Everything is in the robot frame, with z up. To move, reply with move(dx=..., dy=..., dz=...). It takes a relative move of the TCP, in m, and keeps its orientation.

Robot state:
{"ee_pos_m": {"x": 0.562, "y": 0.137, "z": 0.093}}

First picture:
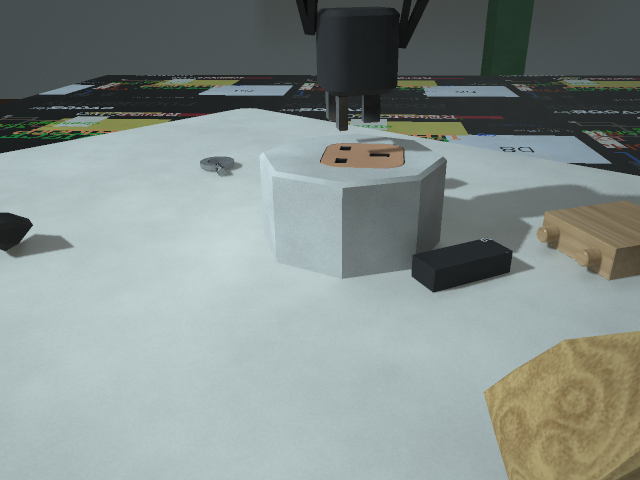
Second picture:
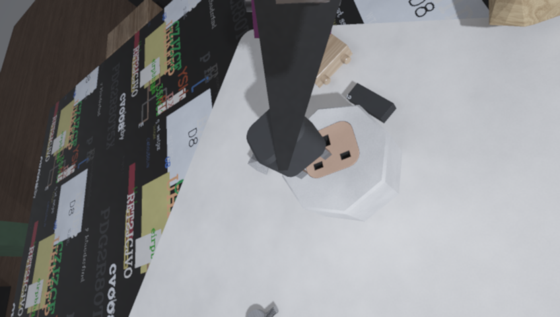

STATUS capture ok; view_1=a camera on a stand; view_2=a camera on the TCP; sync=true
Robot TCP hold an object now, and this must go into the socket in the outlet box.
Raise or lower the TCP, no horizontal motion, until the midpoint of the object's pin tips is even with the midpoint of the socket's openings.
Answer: move(dx=0.000, dy=0.000, dz=-0.012)
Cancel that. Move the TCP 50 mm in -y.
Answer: move(dx=0.000, dy=-0.050, dz=0.000)
